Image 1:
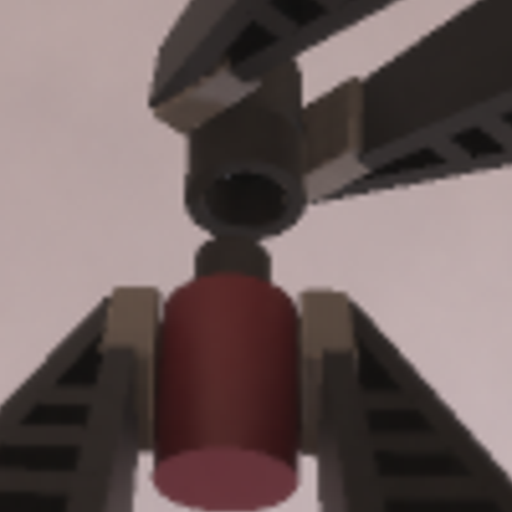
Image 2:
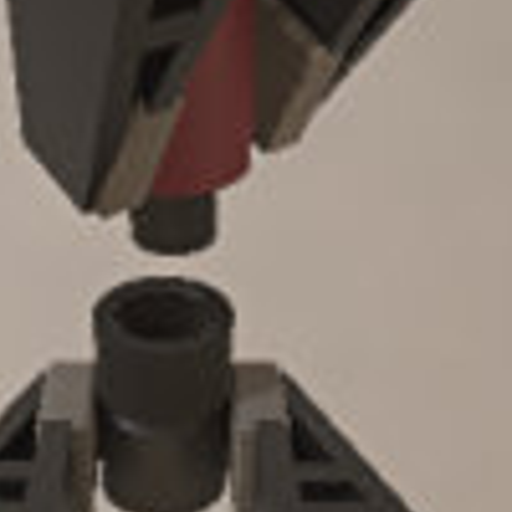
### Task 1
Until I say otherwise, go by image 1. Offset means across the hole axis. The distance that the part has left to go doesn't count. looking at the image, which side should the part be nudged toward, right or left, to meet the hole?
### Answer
right
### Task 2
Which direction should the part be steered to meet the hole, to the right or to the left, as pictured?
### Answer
It should be steered to the right.
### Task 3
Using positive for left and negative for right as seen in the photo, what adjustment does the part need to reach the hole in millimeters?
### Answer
-2 mm
